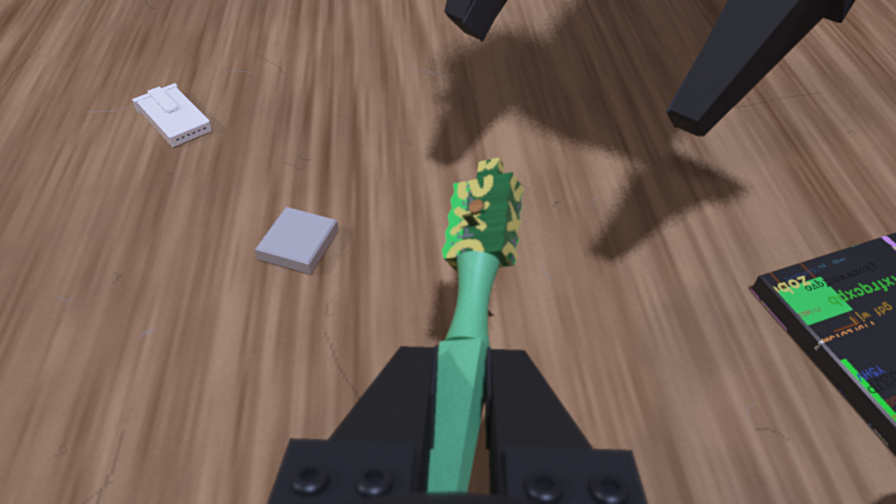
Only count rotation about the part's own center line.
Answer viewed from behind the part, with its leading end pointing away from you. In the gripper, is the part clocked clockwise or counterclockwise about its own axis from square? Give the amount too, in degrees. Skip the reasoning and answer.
Counterclockwise, 28°
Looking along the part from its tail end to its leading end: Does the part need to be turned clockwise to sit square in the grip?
Yes
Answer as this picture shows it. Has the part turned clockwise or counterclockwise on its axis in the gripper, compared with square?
Counterclockwise
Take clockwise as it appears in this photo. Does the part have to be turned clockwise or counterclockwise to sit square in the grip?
Clockwise
